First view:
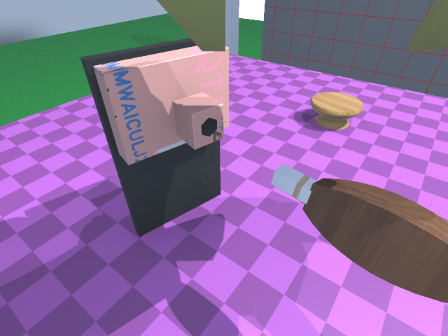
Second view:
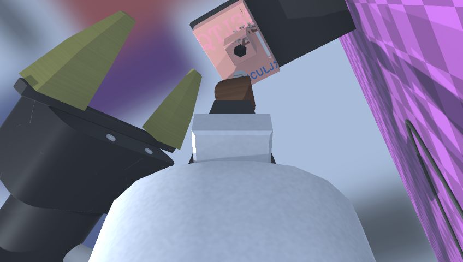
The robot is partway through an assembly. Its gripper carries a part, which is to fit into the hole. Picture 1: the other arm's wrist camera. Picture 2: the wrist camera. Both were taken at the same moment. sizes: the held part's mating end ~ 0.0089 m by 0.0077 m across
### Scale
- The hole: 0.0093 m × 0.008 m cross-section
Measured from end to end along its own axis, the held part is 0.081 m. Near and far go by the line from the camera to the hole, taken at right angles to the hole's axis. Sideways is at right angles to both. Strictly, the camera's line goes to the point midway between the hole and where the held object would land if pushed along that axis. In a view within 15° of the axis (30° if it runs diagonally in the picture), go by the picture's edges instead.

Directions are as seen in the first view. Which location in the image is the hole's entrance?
(209, 127)
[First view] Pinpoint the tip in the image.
(278, 175)
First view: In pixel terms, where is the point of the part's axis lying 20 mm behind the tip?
(335, 205)
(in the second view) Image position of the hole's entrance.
(240, 50)
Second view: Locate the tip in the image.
(240, 76)
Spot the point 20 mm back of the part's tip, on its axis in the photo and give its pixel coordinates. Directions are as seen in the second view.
(237, 88)
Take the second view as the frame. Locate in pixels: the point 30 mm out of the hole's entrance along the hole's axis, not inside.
(240, 69)
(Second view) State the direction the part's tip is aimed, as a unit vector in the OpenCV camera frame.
[0.09, -0.43, 0.90]
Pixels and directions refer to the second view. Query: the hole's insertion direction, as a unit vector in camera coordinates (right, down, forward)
[0.02, -0.55, 0.83]
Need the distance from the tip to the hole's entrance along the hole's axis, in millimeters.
40.8 mm
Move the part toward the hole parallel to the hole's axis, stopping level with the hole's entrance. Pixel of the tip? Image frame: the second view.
(240, 51)
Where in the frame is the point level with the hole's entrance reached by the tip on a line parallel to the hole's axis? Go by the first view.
(209, 127)
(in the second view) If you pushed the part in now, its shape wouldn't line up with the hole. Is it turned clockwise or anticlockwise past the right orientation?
It's turned clockwise past it.
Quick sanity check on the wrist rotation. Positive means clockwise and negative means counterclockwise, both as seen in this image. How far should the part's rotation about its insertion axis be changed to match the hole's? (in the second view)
-17°
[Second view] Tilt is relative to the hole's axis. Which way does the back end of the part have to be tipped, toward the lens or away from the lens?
Away from the lens
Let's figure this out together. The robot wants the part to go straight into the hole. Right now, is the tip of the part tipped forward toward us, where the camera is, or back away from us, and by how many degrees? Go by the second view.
Back away from us, 8 degrees.
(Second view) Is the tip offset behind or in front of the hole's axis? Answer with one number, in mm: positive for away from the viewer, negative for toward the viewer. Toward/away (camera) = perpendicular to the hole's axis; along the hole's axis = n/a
0.1
